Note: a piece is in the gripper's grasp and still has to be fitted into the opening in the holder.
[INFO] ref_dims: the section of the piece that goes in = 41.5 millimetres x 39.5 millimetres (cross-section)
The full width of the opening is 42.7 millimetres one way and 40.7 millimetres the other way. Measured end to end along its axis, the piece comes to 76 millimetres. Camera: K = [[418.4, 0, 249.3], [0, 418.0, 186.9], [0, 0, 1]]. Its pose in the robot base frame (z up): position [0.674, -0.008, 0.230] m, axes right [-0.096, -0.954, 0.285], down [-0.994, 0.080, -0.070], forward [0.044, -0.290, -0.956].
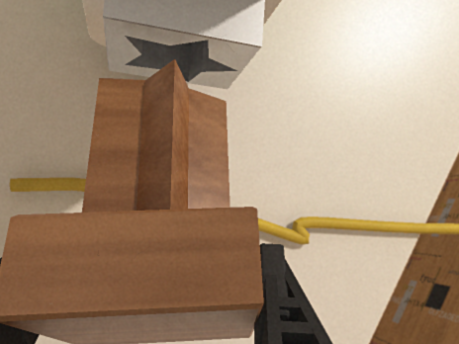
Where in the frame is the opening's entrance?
(177, 60)

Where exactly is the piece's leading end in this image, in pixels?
(162, 99)

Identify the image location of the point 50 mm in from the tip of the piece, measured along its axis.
(156, 238)

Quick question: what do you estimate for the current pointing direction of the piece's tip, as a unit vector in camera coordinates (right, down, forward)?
[-0.05, -0.90, 0.43]

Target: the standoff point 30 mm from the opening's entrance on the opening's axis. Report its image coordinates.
(170, 143)

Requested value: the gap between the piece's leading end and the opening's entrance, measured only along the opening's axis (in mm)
15.6 mm

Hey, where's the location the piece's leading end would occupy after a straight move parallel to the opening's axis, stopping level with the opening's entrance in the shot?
(166, 55)

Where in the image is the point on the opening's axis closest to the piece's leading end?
(173, 103)

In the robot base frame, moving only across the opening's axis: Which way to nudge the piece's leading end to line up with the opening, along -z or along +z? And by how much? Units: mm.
-z, 2.7 mm

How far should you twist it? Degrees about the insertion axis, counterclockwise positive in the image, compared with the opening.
-14

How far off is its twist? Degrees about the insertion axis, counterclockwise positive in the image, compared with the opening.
+14

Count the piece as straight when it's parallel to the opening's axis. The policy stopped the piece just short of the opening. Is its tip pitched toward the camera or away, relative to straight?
Its tip is pitched away from the camera.

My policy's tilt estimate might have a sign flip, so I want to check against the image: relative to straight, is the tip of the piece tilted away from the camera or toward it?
The tip is tilted away from the camera.

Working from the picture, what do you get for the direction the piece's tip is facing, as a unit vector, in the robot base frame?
[0.92, -0.15, -0.37]

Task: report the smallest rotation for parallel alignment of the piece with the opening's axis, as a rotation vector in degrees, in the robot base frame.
[-4, -21, -1]

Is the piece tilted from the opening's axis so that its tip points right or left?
left

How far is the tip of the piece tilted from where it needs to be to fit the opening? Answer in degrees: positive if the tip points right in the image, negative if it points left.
-2°

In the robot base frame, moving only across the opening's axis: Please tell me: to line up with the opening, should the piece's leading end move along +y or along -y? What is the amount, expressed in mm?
-y, 4.1 mm

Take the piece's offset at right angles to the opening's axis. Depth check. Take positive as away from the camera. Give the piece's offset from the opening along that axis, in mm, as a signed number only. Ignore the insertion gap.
-3.0

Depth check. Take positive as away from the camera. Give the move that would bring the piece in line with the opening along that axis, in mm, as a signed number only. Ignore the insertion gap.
+3.0
